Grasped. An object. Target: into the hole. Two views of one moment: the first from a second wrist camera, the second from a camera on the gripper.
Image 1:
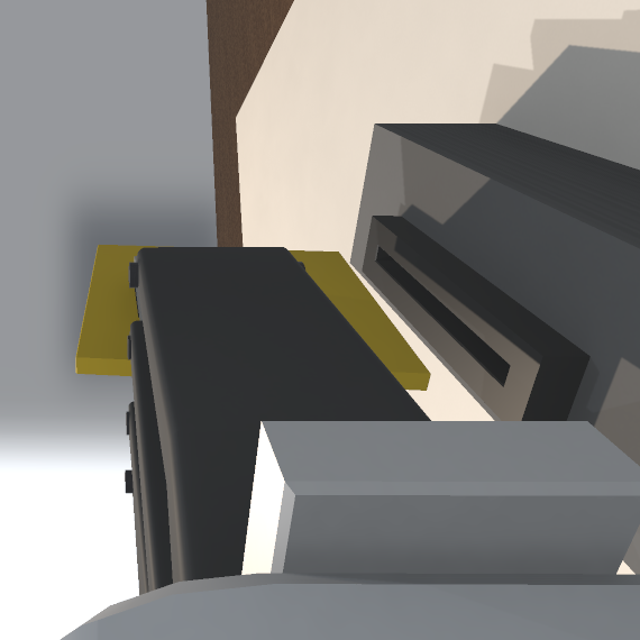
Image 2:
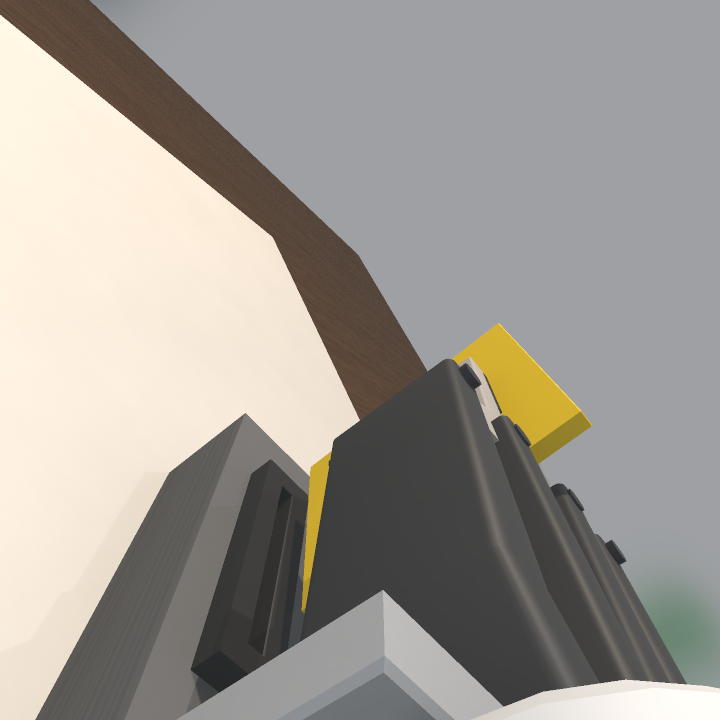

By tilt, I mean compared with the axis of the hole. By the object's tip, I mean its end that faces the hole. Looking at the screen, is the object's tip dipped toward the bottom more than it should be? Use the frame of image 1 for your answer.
Yes
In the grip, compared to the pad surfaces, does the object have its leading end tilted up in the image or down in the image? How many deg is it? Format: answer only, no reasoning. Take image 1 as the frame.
0°
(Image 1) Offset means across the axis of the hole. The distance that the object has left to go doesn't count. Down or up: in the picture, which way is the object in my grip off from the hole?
down
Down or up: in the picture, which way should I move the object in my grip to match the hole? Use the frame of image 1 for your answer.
up
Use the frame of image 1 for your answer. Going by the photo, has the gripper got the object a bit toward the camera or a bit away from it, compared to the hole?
A bit toward the camera, 1.2 mm.
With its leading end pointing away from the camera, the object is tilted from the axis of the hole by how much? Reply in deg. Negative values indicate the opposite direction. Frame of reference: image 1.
-3
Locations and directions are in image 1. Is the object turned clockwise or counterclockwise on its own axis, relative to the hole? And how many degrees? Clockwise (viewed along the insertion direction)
0°
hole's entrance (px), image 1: [428, 302]
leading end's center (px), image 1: [375, 308]
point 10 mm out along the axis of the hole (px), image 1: [386, 302]
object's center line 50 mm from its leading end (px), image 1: [164, 300]
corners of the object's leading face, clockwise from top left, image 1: [339, 251], [431, 373], [427, 390], [337, 264]
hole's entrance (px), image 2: [274, 555]
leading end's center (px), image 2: [311, 531]
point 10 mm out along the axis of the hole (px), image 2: [303, 535]
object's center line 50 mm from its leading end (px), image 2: [471, 412]
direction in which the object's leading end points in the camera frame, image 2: [-0.77, 0.61, 0.17]
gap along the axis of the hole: 13.4 mm
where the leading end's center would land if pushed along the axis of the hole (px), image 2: [272, 558]
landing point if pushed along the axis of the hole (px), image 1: [431, 308]
